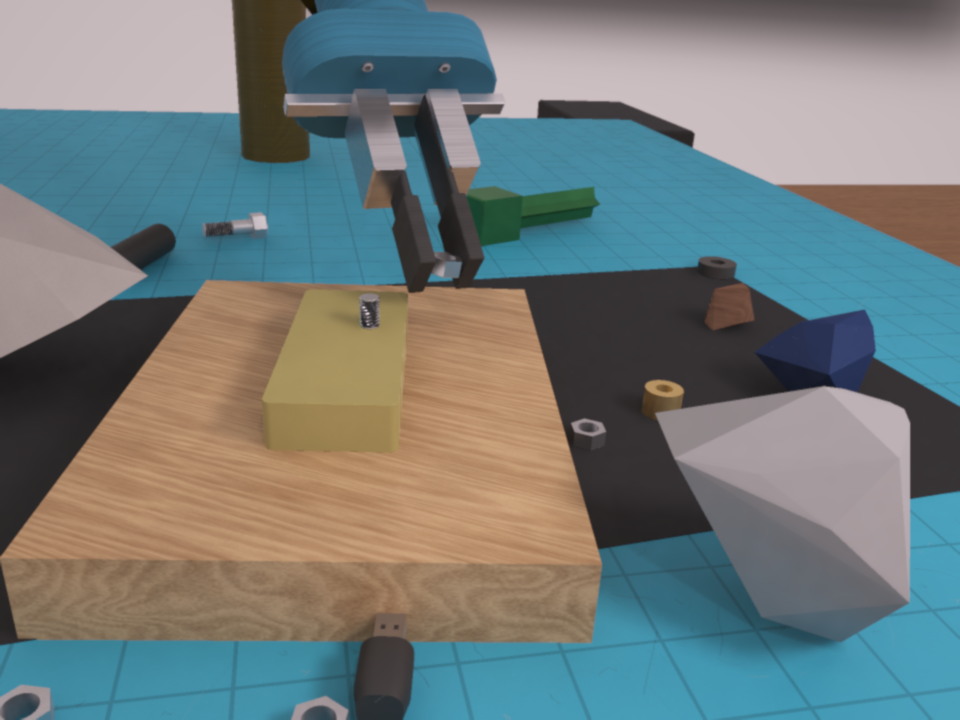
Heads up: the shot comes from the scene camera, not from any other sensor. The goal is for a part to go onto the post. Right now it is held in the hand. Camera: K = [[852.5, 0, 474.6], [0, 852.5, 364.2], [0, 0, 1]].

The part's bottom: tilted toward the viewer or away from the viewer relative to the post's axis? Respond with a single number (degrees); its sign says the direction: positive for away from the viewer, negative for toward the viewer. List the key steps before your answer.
If it were straight, the part would be seen about 72° from end-on
It's seen about 75° from end-on
Its top leans 75 - 72 = 3° away from the viewer, so its bottom points toward the viewer
Answer: -3
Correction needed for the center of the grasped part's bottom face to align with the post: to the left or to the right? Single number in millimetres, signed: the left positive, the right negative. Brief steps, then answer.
Bottom at (442, 272), post at (369, 296)
Gap along the axis ≈ 3.7 mm
Pushed straight on, it lands at (442, 281)
Its miss has a component of 72.8 px to the right
Scale that way ≈ 2.54 px/mm
Offset = 72.8 / 2.54 = 28.7 mm
Answer: 28.7
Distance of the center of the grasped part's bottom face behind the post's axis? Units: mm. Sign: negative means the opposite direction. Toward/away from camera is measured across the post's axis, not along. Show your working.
Bottom at (442, 272), post at (369, 296)
Gap along the axis ≈ 3.7 mm
Pushed straight on, it lands at (442, 281)
Its miss has a component of 16.8 px away from the viewer
Scale that way ≈ 0.85 px/mm
Offset = 16.8 / 0.85 = 19.8 mm
Answer: 19.8
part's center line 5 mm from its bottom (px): (445, 260)
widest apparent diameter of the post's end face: 20 px
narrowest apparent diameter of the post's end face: 7 px
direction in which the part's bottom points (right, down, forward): [-0.20, 0.91, 0.35]
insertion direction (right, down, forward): [-0.05, 0.91, 0.41]
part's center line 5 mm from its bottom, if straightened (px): (443, 260)
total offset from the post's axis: 34.8 mm
